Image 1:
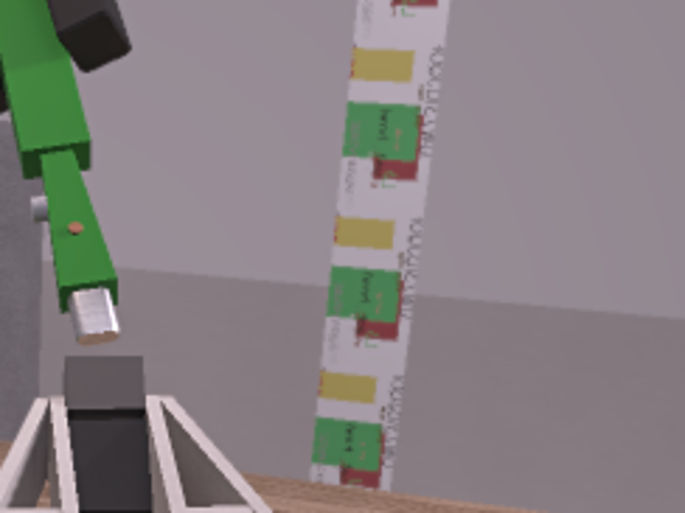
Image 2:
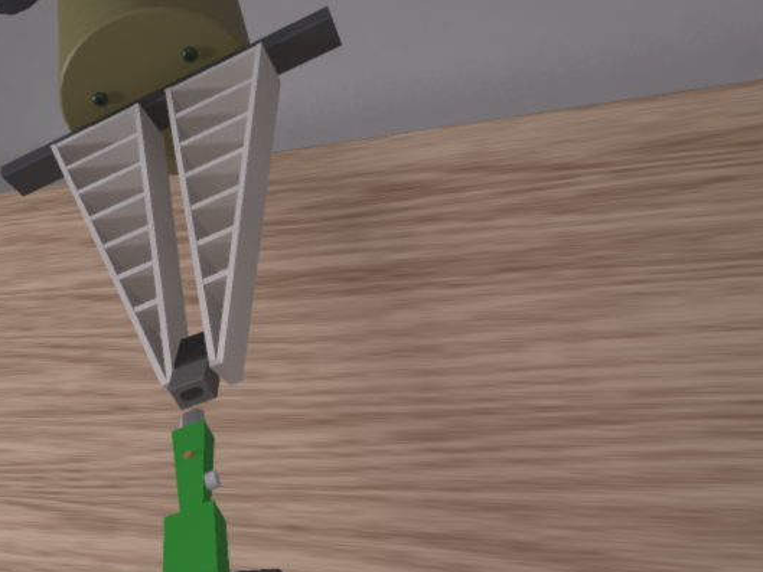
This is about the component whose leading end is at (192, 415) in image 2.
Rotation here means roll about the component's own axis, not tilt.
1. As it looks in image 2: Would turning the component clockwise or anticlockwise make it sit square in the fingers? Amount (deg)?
clockwise, 23°
